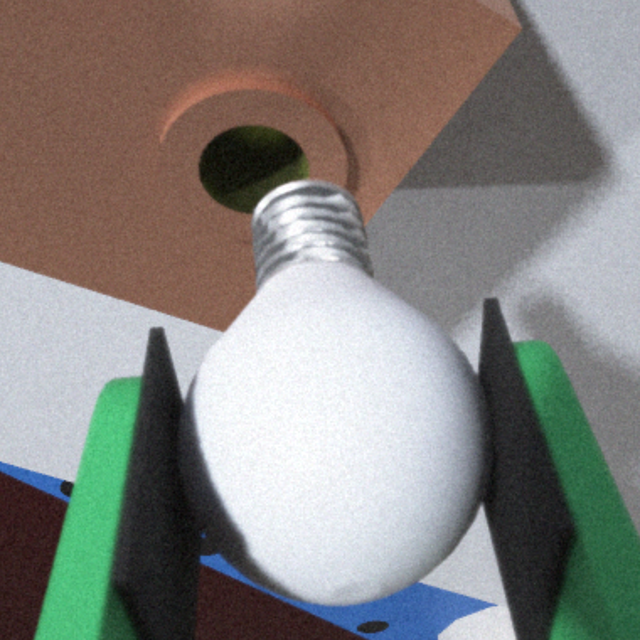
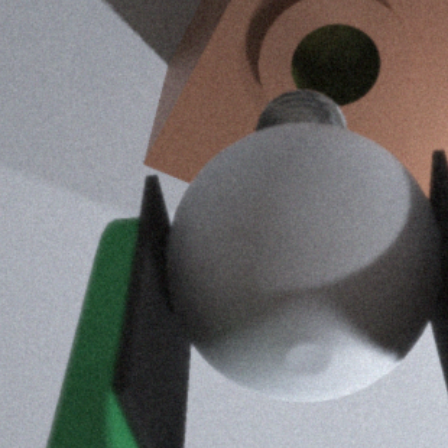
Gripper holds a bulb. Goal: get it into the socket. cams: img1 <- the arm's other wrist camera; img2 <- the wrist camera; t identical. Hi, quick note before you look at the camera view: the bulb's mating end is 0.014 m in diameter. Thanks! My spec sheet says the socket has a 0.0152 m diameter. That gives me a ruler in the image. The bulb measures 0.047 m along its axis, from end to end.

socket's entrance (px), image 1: [254, 171]
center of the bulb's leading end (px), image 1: [307, 219]
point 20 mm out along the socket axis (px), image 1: [255, 273]
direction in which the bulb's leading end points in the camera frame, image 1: [-0.14, -0.77, 0.62]
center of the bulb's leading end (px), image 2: [301, 128]
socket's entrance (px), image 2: [335, 66]
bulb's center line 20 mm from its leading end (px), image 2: [303, 200]
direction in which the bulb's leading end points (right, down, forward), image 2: [-0.05, -0.52, 0.85]
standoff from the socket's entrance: 14 mm
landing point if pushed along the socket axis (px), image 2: [297, 86]
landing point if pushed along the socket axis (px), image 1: [301, 149]

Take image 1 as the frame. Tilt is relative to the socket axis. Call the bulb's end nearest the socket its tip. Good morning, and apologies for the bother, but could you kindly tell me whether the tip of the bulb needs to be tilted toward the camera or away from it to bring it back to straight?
Away

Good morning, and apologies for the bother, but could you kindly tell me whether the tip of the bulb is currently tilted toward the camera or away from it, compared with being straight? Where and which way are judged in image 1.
Toward

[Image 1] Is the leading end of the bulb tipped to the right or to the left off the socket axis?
left

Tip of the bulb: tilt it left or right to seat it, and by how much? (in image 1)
Right by 2°

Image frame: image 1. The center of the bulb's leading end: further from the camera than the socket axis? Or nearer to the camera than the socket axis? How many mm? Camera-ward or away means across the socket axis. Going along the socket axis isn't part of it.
nearer, 3 mm

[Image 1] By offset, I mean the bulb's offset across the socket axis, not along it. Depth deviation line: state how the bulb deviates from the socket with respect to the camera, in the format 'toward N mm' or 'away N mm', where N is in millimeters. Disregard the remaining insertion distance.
toward 3 mm

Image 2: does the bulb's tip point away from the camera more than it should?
yes
